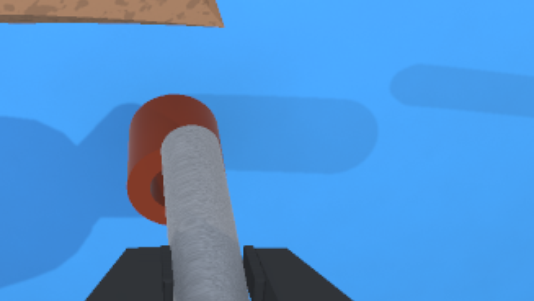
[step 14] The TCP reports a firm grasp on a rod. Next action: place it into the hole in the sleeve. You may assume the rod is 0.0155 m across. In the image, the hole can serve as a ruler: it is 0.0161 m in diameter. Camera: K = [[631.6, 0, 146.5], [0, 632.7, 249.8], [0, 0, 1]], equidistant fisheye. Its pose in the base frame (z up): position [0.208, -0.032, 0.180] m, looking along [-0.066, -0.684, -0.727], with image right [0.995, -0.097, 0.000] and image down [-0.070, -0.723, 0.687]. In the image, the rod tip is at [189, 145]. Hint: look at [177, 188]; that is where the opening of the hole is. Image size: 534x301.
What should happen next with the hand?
Move the rod 4 mm left and 21 mm away from the camera. Then slide it straight in.
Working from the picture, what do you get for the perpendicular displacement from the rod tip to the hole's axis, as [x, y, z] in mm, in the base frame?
[-4.5, -21.4, 0.0]
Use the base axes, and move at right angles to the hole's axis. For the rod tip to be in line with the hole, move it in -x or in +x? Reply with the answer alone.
-x
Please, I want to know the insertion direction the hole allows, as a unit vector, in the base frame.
[0.00, 0.00, -1.00]
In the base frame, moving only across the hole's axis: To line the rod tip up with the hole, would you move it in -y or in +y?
-y
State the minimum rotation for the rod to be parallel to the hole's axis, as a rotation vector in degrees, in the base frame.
[-1, -2, 0]
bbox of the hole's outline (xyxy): [150, 166, 203, 208]
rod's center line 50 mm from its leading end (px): [208, 285]
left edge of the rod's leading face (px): [167, 147]
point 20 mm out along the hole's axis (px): [179, 232]
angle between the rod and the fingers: 20°
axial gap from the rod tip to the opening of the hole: 10 mm
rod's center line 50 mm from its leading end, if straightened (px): [202, 282]
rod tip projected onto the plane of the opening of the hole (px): [188, 126]
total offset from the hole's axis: 22 mm
